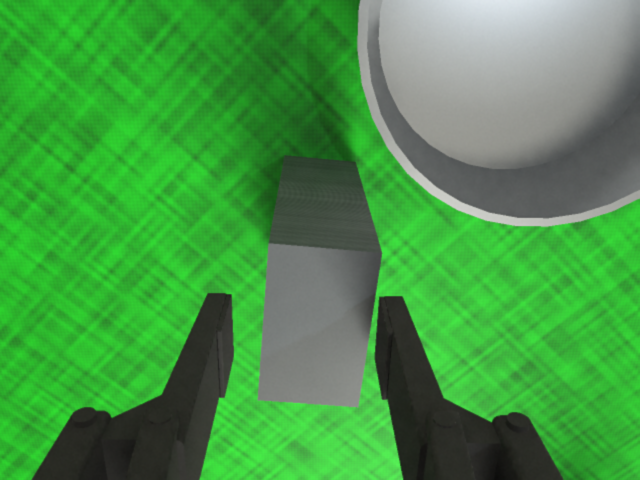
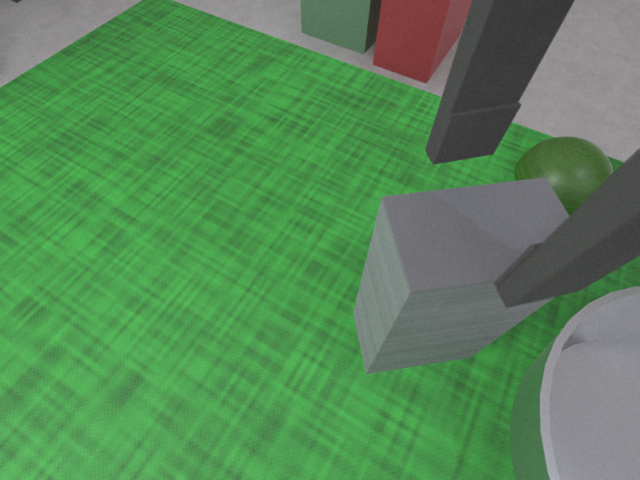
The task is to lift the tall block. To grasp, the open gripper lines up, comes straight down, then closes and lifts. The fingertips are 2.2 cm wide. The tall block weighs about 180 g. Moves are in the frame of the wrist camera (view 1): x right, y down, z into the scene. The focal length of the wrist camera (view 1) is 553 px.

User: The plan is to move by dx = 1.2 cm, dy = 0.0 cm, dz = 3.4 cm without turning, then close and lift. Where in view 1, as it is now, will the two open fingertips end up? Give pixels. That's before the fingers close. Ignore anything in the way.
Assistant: (279, 310) and (398, 312)

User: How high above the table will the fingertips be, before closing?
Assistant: 7.8 cm

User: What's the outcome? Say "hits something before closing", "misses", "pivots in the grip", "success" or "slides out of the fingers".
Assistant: hits something before closing

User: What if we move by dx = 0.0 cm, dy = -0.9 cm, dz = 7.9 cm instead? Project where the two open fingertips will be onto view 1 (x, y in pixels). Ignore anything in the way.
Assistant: (261, 278) and (359, 280)

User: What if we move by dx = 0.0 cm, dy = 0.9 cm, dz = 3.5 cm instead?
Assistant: (247, 335) and (366, 337)

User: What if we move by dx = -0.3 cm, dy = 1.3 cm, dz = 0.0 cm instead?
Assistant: (224, 369) and (367, 370)

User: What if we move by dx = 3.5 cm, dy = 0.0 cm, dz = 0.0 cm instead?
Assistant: (348, 325) and (491, 327)

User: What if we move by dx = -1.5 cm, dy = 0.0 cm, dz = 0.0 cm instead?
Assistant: (183, 325) and (327, 327)

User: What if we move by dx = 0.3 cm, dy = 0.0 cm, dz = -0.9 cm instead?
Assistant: (239, 330) and (390, 332)

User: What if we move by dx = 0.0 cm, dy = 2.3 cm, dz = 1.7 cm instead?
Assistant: (242, 386) and (372, 387)

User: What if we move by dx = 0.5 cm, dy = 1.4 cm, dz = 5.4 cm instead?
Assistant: (266, 338) and (375, 340)
